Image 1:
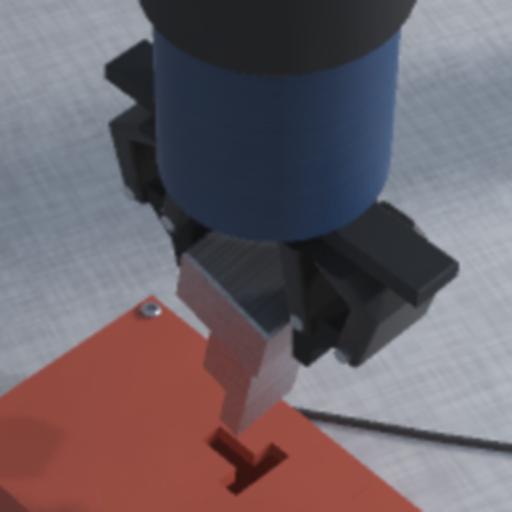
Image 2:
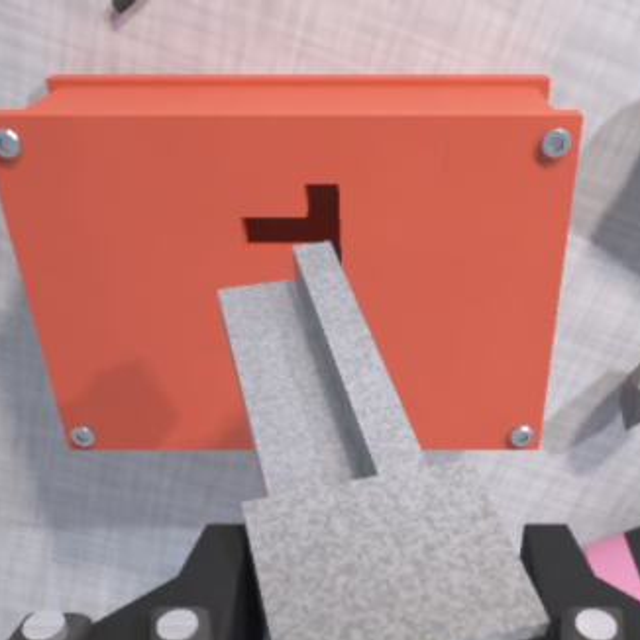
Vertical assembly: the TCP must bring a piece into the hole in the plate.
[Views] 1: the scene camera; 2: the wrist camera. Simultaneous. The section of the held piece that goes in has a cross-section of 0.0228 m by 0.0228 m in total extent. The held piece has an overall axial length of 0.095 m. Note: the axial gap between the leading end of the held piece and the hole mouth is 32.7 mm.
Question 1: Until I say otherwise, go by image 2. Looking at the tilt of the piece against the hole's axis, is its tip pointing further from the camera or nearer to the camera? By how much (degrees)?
Nearer, 6°

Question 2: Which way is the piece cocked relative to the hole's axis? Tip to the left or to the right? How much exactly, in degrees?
Left, 19°

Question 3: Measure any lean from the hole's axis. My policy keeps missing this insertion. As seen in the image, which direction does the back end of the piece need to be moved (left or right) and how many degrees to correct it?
Left, 19 degrees

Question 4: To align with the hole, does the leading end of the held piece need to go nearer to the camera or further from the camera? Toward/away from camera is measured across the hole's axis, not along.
Nearer
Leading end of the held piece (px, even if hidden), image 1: (237, 387)
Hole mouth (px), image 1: (236, 454)
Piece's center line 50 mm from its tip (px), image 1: (253, 324)
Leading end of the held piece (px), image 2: (275, 295)
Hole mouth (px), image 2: (291, 234)
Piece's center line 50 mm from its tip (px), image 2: (332, 469)
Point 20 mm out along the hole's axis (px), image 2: (282, 265)
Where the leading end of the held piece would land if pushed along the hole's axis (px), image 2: (290, 239)
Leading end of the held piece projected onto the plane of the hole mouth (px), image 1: (233, 456)

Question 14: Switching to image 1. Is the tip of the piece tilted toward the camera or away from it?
away

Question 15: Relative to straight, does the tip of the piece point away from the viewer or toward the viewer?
away
